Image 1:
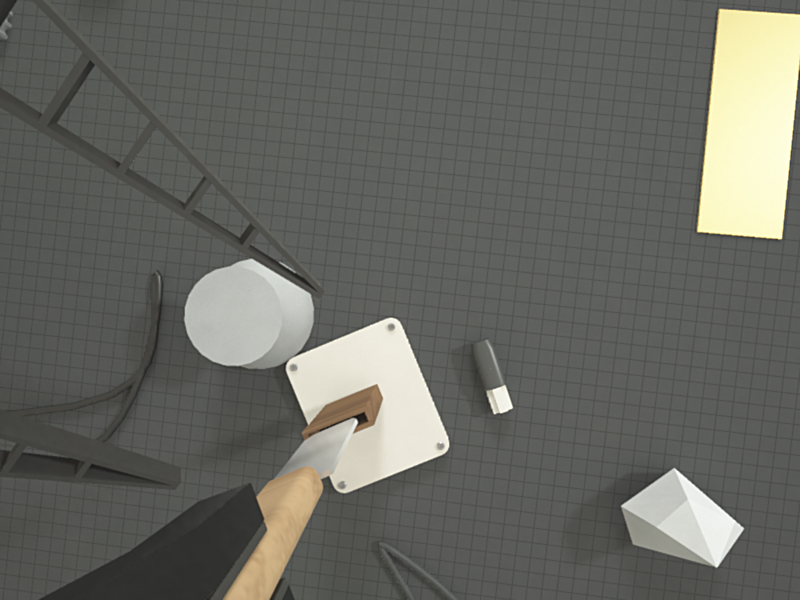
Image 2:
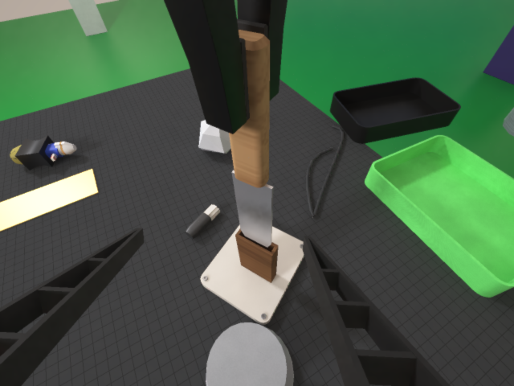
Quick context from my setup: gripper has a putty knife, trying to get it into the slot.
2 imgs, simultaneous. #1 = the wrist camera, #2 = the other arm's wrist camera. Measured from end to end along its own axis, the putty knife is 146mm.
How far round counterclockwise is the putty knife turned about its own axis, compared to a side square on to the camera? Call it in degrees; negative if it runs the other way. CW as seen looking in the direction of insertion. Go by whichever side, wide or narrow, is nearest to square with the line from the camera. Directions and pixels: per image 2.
-34
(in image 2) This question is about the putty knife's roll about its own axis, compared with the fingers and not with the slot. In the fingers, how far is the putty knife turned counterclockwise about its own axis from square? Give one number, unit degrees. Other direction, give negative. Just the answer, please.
3
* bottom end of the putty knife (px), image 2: (256,241)
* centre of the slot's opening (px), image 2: (256,240)
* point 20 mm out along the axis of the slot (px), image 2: (255,227)
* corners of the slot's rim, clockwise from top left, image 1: (307,434), (364,411), (368,422), (312,444)
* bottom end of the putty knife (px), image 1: (333,427)
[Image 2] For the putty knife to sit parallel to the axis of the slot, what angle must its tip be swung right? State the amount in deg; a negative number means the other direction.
0
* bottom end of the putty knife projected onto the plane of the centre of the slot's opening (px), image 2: (256,242)
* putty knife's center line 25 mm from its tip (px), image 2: (255,224)
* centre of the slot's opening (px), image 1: (338,428)
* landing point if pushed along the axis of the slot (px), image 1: (334,425)
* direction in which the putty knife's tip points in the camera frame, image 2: [0.04, 0.63, 0.77]
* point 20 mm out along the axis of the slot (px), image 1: (330,440)
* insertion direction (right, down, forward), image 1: [0.04, 0.00, 1.00]
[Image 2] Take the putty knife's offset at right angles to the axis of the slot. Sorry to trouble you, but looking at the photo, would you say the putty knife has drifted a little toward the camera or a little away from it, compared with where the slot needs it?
toward
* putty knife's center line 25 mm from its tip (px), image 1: (323,443)
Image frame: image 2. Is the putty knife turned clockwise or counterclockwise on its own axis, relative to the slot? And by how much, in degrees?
1° counterclockwise
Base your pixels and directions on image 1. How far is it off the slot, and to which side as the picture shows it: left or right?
2 mm to the left
